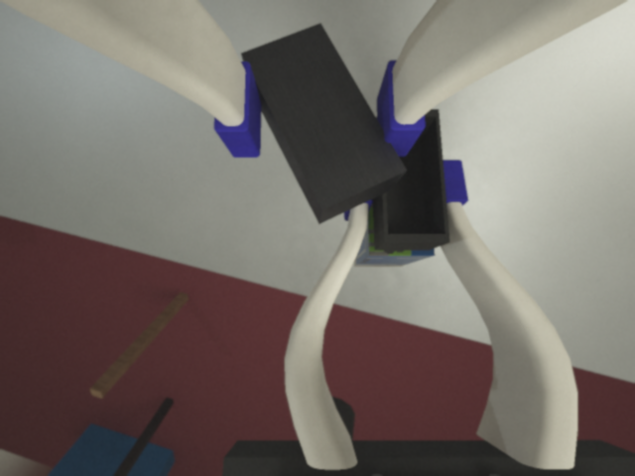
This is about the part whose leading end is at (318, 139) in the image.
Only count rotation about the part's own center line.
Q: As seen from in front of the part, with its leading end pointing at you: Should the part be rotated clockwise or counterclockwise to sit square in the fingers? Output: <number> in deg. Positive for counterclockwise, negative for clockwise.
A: 26.3
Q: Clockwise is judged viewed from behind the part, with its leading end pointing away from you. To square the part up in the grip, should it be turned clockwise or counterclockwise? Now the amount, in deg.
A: 26.3° clockwise
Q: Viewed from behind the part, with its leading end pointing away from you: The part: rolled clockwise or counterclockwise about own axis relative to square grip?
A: Counterclockwise
